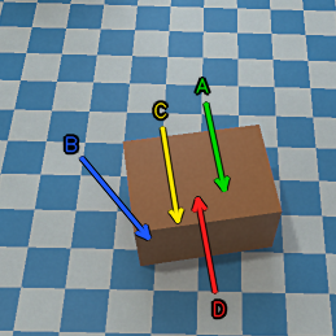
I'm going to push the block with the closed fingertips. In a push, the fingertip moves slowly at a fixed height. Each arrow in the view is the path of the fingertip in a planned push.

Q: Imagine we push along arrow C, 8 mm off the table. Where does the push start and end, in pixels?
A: From (162, 128) to (177, 220)

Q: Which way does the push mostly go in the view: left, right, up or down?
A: down

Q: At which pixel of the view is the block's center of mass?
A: (199, 195)

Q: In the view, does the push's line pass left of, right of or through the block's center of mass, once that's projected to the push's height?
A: Left of it

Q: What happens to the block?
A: It slides, and turns counterclockwise by about 45° (seen from above).
